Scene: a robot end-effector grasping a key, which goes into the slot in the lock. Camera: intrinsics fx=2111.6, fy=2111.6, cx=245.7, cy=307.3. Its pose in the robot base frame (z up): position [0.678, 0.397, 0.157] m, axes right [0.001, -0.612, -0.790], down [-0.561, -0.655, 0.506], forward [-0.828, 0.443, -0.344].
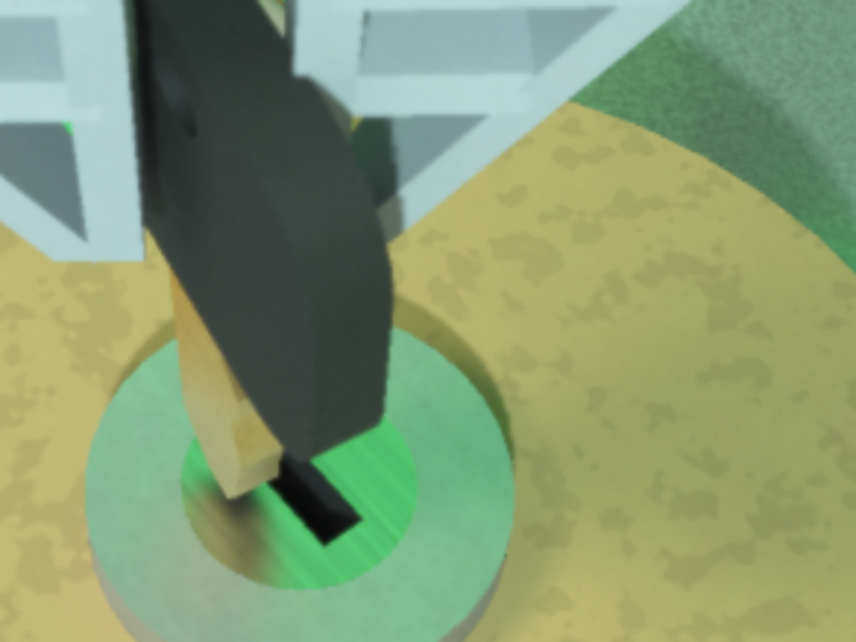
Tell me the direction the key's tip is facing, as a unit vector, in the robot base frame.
[-0.99, 0.07, -0.08]
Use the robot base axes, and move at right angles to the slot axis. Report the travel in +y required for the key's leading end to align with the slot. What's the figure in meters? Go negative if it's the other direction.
-0.0021
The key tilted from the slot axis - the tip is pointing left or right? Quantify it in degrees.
Right, 1°
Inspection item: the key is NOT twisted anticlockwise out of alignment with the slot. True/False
True
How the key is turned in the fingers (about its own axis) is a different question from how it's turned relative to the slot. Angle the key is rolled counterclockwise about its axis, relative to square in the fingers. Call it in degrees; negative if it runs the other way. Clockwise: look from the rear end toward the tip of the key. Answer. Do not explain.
27
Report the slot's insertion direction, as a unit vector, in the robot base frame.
[-1.00, 0.00, 0.00]
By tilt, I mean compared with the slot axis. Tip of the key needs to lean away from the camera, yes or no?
No
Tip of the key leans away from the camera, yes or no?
Yes
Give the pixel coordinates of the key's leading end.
(238, 471)
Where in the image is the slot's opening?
(299, 483)
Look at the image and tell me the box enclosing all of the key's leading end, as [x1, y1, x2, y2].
[208, 444, 268, 498]
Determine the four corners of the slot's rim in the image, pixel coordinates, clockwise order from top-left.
(235, 448), (275, 421), (364, 519), (324, 548)
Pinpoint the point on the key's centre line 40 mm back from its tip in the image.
(215, 95)
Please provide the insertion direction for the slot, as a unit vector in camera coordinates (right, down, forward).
[0.00, 0.56, 0.83]
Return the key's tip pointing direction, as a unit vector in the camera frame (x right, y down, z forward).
[0.02, 0.47, 0.88]
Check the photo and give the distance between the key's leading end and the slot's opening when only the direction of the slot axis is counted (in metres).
0.0018 m
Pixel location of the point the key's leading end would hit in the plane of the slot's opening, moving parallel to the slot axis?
(238, 486)
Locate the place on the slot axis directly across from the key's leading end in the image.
(299, 468)
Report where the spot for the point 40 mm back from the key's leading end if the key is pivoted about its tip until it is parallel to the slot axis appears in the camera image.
(236, 15)
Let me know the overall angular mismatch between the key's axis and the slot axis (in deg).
6°
